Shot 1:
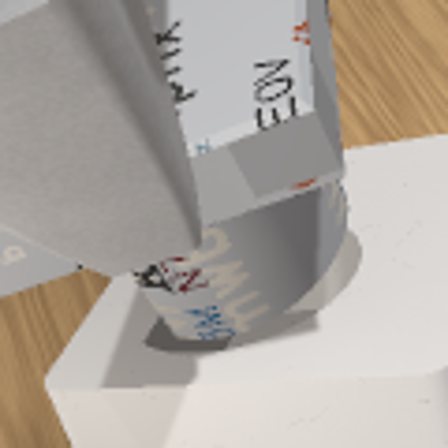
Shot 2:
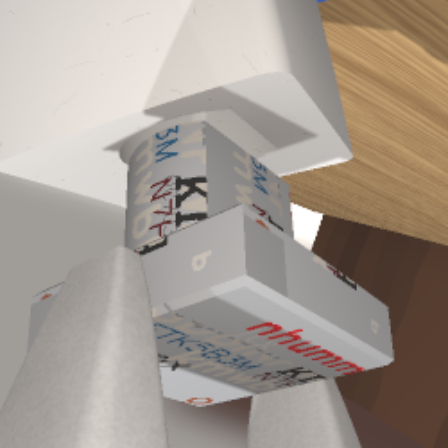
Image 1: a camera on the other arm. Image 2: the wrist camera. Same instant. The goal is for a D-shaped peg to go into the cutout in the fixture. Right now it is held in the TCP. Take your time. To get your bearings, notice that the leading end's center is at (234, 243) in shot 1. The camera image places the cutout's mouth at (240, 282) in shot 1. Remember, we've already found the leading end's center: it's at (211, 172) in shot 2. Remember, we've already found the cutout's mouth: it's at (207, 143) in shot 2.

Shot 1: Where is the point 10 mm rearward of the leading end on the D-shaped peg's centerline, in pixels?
(208, 199)

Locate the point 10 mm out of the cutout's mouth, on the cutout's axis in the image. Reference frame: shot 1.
(221, 223)

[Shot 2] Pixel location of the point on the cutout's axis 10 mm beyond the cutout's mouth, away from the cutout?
(214, 191)

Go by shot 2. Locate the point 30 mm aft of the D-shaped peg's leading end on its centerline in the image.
(215, 311)

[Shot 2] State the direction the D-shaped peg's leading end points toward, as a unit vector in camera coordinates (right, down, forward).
[0.00, -0.94, 0.34]

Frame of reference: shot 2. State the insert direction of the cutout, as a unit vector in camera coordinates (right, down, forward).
[-0.14, -0.99, 0.03]

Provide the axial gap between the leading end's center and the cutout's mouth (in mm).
5.8 mm

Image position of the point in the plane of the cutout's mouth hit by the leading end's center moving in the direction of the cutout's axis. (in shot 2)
(207, 145)

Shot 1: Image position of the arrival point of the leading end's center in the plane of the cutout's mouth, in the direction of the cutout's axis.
(245, 277)

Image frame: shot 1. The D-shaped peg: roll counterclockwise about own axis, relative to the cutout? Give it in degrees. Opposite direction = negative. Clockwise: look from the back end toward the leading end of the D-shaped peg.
14.9

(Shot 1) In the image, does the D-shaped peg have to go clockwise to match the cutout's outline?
Yes.

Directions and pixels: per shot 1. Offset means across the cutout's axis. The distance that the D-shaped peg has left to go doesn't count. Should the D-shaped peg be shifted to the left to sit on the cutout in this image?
Yes

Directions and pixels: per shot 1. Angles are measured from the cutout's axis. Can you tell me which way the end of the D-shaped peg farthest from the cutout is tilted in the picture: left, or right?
Left

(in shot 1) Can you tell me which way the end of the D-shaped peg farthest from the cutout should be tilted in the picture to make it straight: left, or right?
Right

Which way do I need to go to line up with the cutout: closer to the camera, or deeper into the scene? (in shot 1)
Closer to the camera.

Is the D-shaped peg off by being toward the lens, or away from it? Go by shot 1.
Away from the lens, 0.8 mm.

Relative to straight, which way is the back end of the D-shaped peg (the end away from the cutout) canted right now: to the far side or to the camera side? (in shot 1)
Camera side

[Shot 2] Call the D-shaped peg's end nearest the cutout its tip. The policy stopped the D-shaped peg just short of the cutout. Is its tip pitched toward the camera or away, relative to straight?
Its tip is pitched away from the camera.

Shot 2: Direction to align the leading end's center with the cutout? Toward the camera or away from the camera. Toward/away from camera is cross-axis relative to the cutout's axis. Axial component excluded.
toward

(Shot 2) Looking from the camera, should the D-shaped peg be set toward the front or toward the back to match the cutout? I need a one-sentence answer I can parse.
It should be set toward the front.
